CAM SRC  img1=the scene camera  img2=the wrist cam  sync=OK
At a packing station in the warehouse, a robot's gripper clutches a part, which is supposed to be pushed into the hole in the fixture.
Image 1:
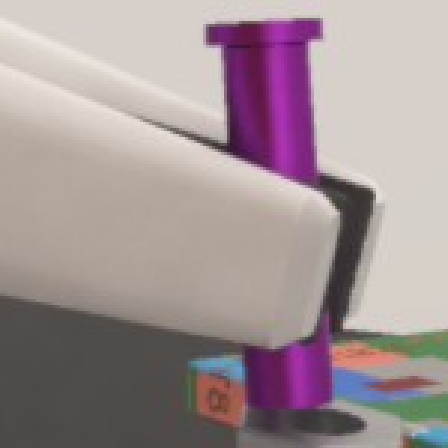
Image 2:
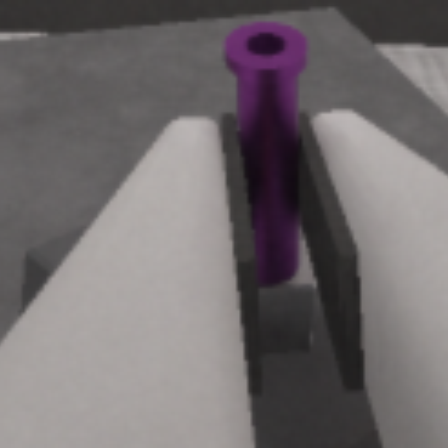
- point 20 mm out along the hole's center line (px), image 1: (336, 191)
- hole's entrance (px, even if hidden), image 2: (270, 255)
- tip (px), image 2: (271, 261)
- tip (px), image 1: (289, 403)
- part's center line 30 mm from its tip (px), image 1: (265, 54)
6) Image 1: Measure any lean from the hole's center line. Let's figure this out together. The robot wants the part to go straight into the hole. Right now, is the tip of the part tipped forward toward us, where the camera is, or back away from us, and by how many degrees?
Forward toward us, 10 degrees.
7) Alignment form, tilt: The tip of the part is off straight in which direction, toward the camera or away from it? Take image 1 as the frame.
The tip is off straight by 10° toward the camera.
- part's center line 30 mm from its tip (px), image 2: (266, 65)
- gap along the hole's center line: 1.0 mm
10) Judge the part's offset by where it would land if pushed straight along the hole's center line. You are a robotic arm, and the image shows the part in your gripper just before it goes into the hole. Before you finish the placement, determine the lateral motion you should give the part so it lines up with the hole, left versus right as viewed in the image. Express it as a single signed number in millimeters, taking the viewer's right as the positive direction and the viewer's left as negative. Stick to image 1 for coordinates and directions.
+2.8 mm
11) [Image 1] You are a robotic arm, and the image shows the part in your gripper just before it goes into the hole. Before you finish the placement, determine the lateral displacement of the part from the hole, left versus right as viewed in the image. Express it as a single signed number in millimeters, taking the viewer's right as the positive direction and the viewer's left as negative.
-2.8 mm
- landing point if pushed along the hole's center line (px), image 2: (270, 268)
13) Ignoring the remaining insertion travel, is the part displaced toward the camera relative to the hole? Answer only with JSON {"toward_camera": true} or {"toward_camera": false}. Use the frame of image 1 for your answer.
{"toward_camera": false}
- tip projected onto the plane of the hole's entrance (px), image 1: (288, 414)
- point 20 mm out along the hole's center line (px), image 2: (284, 115)
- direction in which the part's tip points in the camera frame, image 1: [0.05, 0.99, -0.13]
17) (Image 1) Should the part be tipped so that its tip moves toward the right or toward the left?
Its tip should move toward the left.
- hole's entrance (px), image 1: (320, 420)
